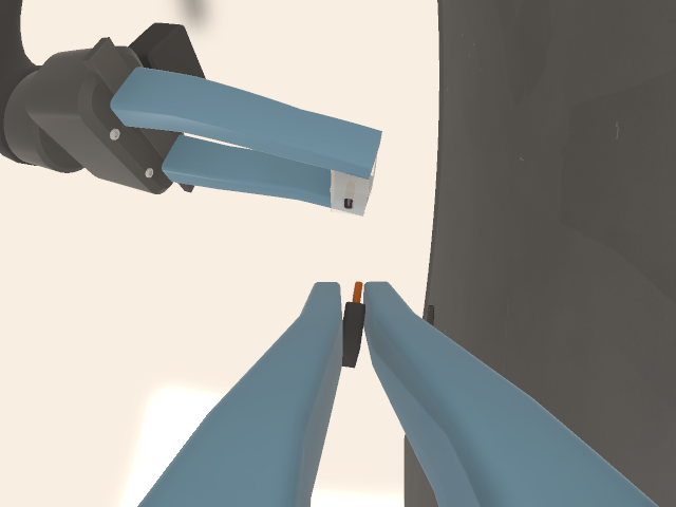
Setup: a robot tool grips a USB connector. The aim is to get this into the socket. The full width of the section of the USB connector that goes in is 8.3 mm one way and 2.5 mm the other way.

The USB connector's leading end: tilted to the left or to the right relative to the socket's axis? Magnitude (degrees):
0 degrees
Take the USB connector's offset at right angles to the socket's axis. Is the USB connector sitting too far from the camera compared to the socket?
No
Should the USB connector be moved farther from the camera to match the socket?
Yes
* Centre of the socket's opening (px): [348, 203]
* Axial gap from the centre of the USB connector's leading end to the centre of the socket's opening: 30 mm
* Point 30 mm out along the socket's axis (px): [335, 283]
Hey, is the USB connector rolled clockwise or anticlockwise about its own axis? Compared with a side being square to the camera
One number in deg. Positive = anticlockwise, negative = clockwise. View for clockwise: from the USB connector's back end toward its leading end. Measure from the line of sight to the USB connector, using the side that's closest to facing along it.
-2
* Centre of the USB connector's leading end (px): [358, 284]
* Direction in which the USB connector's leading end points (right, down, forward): [0.15, -0.94, 0.29]
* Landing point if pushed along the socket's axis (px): [369, 203]
